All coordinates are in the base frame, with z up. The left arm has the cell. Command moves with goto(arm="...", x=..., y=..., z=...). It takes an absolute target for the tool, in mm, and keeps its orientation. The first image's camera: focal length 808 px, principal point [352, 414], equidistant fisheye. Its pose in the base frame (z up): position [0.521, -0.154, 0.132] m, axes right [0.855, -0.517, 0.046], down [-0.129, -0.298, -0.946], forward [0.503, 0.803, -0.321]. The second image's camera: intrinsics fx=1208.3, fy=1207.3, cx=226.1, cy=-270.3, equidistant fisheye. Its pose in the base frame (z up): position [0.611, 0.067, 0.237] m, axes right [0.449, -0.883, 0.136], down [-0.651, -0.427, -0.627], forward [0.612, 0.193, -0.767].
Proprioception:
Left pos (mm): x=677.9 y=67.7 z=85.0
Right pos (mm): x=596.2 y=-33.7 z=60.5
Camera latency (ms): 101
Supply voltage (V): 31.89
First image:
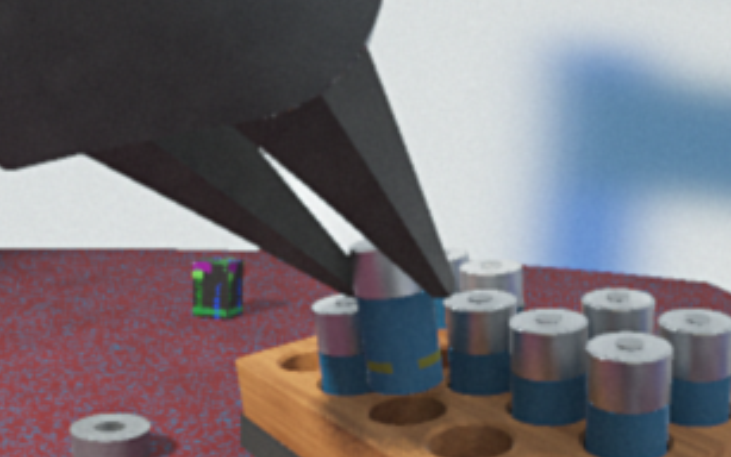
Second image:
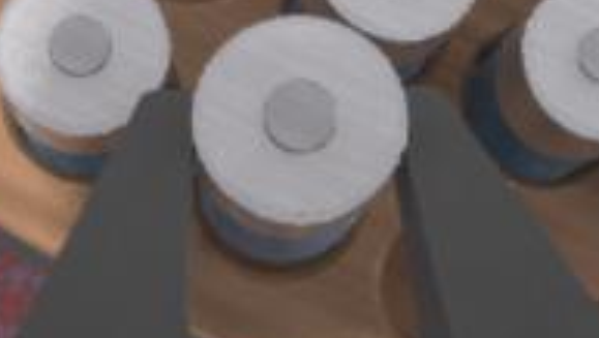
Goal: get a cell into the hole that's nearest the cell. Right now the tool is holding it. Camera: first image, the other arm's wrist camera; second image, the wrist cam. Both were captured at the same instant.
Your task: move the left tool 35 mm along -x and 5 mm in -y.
goto(arm="left", x=642.9, y=62.7, z=85.0)
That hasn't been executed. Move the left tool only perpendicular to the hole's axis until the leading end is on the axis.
goto(arm="left", x=677.4, y=67.6, z=84.9)
